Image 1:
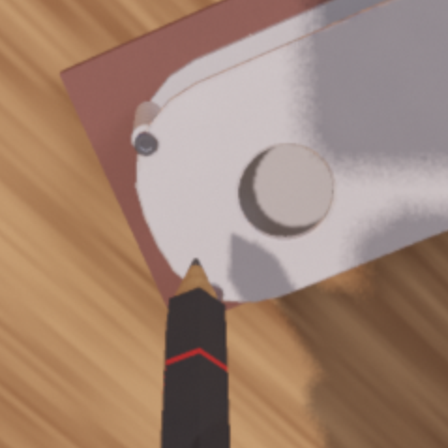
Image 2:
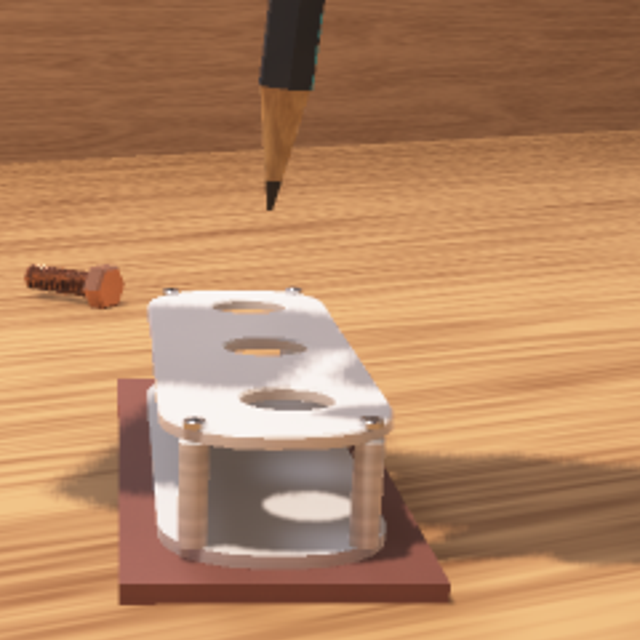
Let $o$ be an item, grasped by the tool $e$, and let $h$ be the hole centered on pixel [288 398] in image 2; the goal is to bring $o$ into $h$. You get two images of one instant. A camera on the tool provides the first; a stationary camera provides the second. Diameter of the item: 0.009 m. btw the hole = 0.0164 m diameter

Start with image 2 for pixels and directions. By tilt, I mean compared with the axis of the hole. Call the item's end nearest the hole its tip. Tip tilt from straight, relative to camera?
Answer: 2° away from the camera.
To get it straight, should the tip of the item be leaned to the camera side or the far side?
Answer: Lean it 2° to the camera side.
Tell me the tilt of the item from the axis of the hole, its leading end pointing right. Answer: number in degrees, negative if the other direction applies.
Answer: -5
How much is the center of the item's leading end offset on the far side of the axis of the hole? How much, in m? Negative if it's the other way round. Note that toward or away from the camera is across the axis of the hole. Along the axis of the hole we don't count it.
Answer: -0.0151
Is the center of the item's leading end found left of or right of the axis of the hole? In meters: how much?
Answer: 0.0042 m left
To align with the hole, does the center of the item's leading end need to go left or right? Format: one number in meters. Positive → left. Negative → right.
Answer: -0.0042
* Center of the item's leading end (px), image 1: (195, 260)
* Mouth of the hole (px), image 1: (285, 194)
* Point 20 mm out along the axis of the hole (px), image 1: (294, 230)
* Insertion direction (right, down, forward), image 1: [-0.04, -0.50, 0.87]
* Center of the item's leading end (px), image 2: (269, 210)
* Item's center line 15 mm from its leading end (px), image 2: (282, 109)
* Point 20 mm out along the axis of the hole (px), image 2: (293, 281)
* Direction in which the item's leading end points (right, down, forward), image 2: [-0.08, 0.90, 0.44]
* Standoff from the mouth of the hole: 0.0335 m
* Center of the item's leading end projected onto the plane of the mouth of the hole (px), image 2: (261, 420)
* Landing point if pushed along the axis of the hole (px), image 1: (194, 195)
